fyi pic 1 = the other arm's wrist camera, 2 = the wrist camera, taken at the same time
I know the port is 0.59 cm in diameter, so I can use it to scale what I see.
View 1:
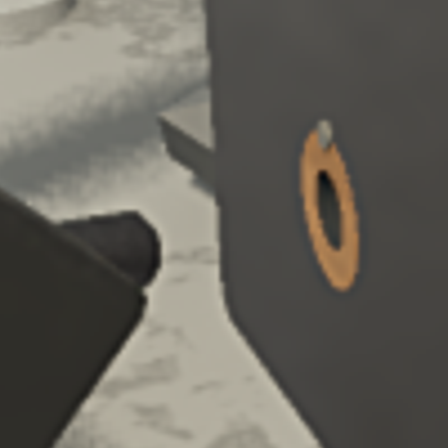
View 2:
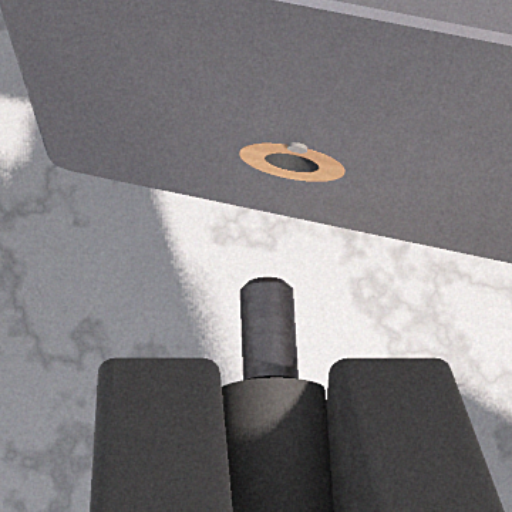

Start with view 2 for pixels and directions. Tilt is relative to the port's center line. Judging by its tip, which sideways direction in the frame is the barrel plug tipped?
Left
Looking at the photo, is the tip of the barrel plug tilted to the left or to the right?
To the left.
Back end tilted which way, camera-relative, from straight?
Toward the camera.
